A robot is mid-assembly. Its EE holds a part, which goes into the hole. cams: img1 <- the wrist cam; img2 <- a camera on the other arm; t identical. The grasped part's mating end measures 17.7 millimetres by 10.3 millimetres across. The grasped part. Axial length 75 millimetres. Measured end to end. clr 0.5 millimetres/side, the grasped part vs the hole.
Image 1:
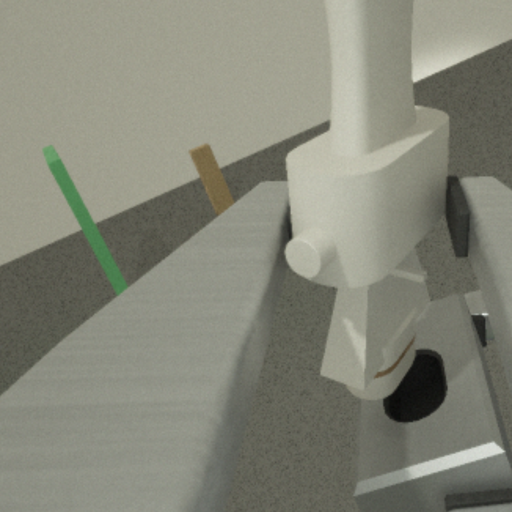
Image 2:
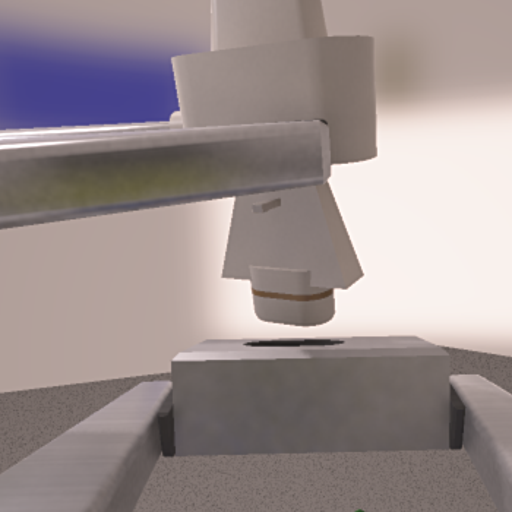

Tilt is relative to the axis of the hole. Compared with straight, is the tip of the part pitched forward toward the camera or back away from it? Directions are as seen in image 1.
The tip is pitched back away from the camera.
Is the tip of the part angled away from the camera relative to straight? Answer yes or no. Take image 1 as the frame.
yes
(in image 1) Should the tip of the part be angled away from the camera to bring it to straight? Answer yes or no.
no
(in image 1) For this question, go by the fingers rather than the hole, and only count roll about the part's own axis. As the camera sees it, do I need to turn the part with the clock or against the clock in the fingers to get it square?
against
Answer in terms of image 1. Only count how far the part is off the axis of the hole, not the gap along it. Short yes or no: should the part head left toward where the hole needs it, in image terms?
No
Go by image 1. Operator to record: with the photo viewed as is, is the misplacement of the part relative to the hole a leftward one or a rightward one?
Leftward
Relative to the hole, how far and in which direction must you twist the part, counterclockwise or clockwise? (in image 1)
Twist it 28° counterclockwise.
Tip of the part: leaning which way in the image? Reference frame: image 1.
Left
